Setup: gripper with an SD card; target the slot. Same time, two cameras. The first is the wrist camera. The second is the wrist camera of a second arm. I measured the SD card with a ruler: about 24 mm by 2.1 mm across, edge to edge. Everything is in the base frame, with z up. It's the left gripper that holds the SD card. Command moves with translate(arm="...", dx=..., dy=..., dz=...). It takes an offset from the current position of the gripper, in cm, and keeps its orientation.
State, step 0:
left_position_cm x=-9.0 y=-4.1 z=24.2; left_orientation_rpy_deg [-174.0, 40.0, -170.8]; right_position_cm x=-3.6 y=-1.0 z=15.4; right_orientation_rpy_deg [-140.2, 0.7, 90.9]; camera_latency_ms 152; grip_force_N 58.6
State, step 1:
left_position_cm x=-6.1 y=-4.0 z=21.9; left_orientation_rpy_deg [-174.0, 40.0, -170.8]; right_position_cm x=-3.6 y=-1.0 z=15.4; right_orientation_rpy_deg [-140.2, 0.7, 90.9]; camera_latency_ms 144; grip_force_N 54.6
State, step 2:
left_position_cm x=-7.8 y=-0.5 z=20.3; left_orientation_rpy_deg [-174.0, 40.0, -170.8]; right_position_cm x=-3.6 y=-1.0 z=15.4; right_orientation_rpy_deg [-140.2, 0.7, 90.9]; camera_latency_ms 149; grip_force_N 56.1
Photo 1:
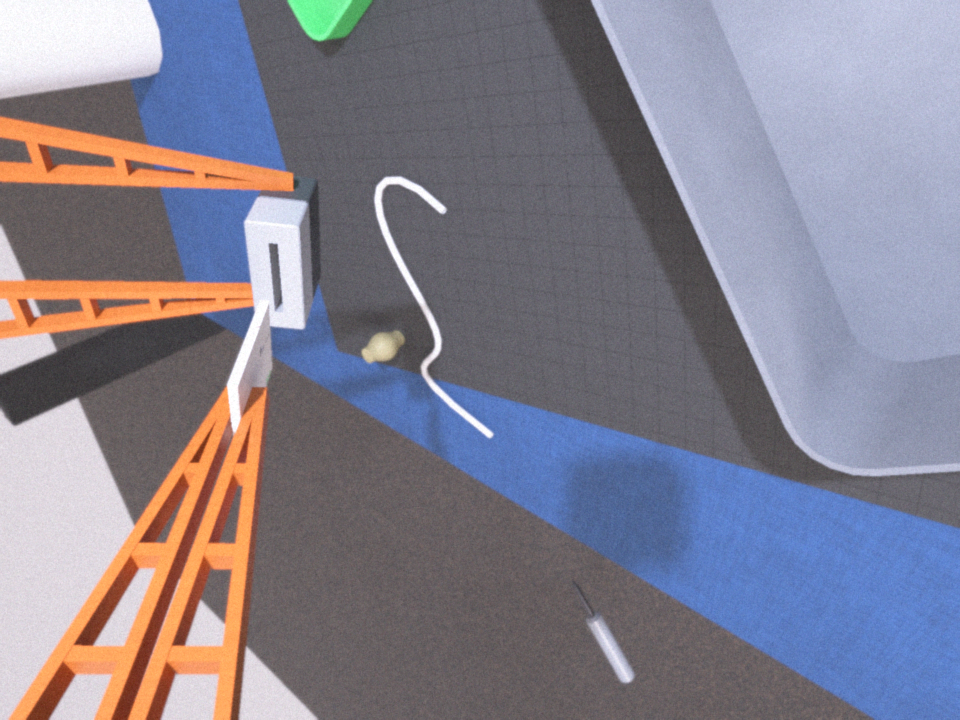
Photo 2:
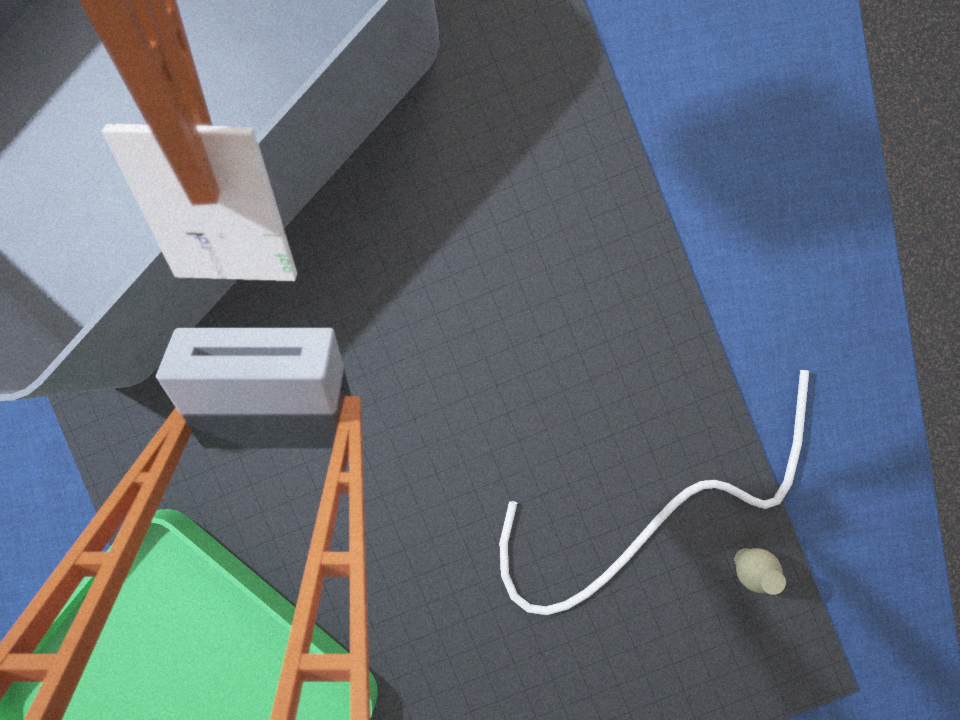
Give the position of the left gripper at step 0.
x=-9.0 y=-4.1 z=24.2

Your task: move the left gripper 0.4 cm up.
translate(arm="left", dx=0.0, dy=0.0, dz=0.4)

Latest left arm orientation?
[-174.0, 40.0, -170.8]
